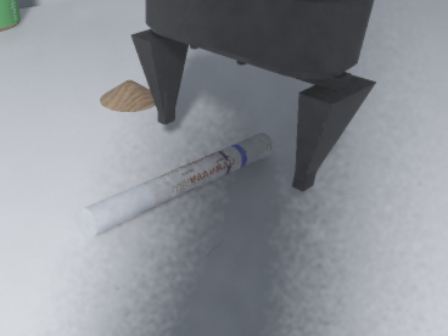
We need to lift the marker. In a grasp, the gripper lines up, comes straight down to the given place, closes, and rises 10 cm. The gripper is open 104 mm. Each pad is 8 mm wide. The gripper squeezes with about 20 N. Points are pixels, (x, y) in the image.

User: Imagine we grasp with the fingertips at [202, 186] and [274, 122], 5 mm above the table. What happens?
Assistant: A finger hits the marker on the way in.
